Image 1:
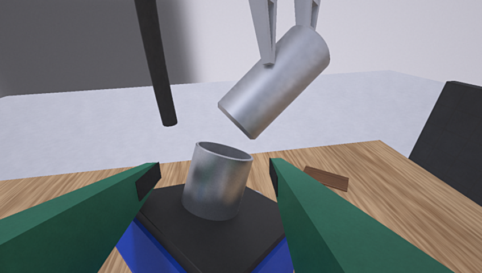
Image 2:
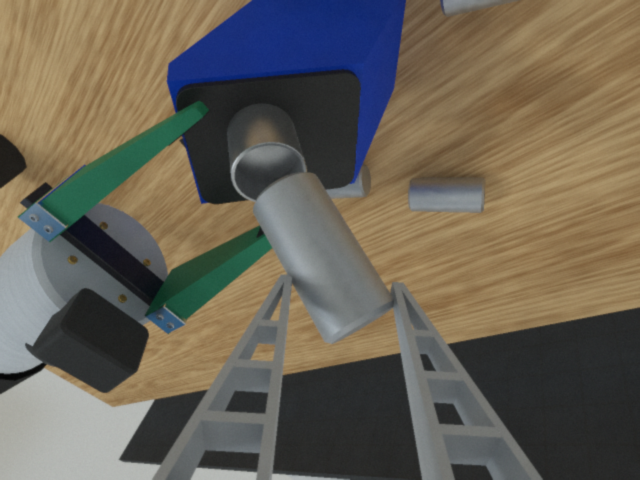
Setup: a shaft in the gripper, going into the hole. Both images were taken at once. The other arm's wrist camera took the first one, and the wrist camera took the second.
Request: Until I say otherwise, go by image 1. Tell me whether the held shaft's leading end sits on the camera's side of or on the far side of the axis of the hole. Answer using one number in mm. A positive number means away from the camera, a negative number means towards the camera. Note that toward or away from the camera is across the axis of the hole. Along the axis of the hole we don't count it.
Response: 4.9
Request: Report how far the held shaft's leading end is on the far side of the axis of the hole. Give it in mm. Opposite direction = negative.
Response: 4.9
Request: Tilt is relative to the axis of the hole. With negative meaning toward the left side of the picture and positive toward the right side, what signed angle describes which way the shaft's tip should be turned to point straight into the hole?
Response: +29°
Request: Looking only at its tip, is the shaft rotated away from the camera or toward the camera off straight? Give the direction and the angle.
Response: Toward the camera, 3°
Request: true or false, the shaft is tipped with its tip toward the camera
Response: true
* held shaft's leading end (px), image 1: [234, 123]
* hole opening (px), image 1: [225, 149]
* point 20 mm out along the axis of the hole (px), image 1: [234, 117]
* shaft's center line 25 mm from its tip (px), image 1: [263, 94]
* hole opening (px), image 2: [269, 175]
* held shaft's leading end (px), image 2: [283, 192]
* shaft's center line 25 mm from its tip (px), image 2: [312, 240]
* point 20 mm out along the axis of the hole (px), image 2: [275, 203]
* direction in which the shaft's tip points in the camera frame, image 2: [-0.49, -0.83, 0.28]
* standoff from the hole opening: 16.1 mm
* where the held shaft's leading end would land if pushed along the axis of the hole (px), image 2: [278, 170]
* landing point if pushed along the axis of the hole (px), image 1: [227, 148]
